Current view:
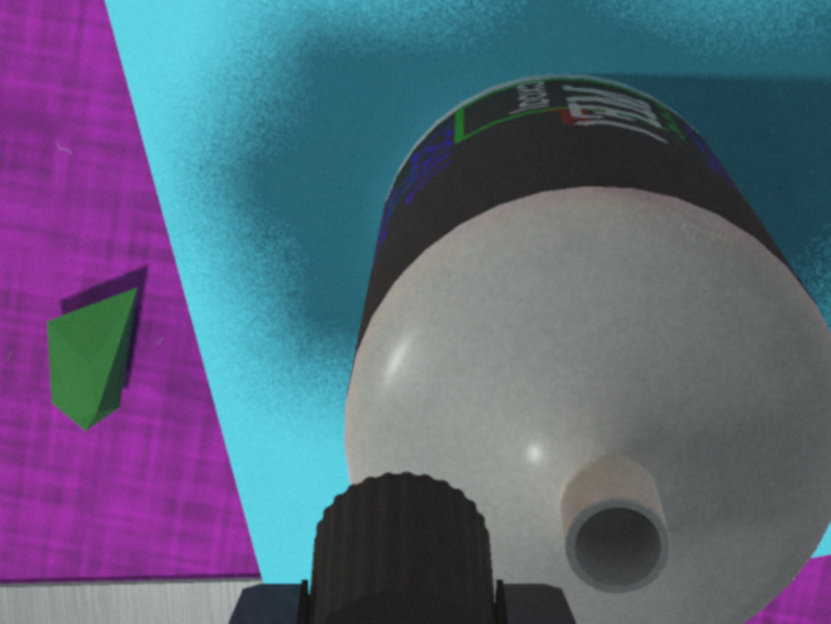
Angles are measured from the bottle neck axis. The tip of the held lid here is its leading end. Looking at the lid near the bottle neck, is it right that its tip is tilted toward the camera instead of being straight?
Yes

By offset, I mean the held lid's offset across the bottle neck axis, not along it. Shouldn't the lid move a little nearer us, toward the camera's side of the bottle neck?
No

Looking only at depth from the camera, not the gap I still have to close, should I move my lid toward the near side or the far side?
Toward the far side.

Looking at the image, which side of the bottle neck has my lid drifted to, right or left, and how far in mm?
Left, 21.0 mm

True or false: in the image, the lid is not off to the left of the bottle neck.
False

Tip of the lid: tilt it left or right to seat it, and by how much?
Right by 2°

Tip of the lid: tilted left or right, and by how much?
Left by 2°
